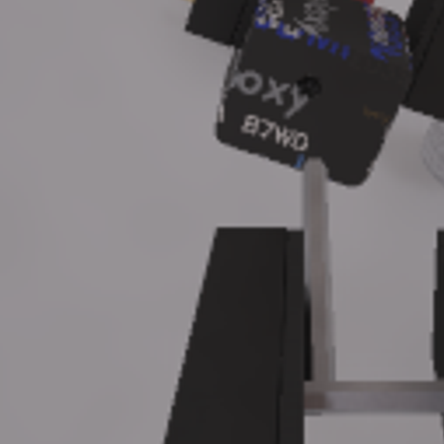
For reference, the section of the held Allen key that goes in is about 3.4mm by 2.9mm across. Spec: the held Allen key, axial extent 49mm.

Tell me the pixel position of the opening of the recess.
[308, 87]

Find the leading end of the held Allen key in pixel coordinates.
[314, 166]

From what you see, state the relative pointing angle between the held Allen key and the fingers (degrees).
2

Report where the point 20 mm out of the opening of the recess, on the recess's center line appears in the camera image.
[307, 144]

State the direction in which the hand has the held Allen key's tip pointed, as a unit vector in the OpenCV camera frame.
[-0.01, -0.35, 0.94]

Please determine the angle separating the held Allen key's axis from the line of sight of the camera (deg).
30

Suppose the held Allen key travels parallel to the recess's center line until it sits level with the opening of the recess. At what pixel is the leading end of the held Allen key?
[315, 85]

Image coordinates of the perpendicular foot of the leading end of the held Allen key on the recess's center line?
[306, 169]

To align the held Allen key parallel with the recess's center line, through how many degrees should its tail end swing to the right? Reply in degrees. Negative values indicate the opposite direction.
-1

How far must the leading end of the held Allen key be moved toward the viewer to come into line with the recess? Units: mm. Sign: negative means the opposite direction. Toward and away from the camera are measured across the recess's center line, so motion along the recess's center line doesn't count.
-0.4

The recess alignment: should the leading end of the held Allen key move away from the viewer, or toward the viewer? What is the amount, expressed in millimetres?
0.4 mm away

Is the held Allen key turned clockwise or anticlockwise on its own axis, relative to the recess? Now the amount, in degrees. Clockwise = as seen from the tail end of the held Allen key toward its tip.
Hard to tell from this view: somewhere between 3° anticlockwise and 48° anticlockwise. I'd look again from closer, or from another side.
